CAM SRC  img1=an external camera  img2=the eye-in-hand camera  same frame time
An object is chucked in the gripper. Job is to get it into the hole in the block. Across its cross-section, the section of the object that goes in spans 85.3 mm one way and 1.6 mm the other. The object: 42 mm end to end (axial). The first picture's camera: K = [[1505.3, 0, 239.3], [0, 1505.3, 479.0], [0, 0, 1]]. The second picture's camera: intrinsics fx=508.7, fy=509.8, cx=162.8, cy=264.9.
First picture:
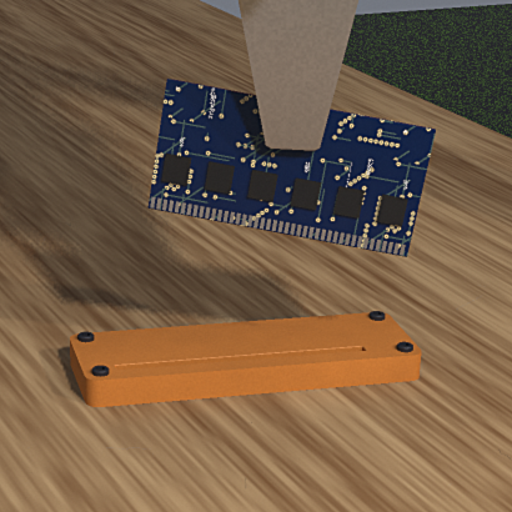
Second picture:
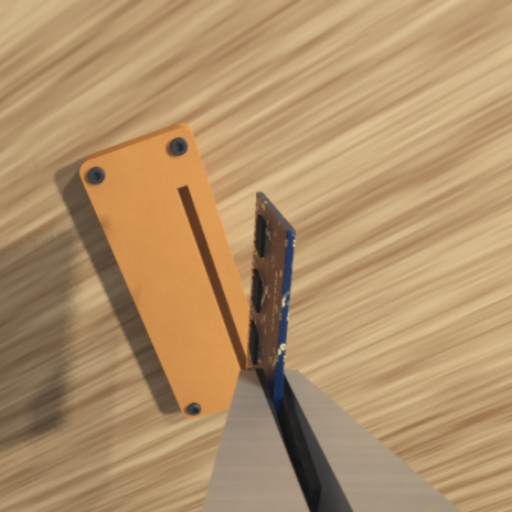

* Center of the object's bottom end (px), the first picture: (277, 232)
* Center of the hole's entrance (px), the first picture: (242, 357)
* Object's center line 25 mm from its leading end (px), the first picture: (291, 156)
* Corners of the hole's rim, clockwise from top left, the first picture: (115, 365), (362, 345), (366, 350), (117, 369)
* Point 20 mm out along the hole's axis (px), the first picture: (244, 302)
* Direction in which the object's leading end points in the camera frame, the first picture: [-0.17, 0.88, 0.44]
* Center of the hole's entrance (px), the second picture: (218, 293)
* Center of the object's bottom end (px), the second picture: (250, 340)
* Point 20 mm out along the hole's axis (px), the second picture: (224, 321)
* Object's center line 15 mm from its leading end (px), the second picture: (257, 366)
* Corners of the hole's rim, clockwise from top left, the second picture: (176, 189), (187, 185), (253, 379), (244, 382)
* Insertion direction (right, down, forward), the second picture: [0.00, -0.43, 0.90]
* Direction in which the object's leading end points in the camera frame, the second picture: [0.04, -0.31, 0.95]
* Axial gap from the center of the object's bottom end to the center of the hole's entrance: 46.6 mm
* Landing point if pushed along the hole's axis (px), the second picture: (230, 268)
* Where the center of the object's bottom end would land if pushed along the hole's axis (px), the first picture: (272, 364)
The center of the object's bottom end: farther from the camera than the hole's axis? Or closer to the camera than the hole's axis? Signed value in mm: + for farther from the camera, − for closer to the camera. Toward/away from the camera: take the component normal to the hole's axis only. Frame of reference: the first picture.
-4.7
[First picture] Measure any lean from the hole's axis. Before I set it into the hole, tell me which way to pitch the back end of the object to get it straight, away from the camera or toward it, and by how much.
Toward the camera by 2°
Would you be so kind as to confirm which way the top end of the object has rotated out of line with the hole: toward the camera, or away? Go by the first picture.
Away
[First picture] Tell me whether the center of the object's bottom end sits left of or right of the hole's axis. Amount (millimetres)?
Right, 10.0 mm
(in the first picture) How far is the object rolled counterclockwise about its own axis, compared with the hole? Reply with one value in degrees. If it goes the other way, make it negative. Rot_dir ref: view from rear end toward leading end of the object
-19
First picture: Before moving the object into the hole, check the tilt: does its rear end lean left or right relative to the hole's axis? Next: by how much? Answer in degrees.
Right, 8°
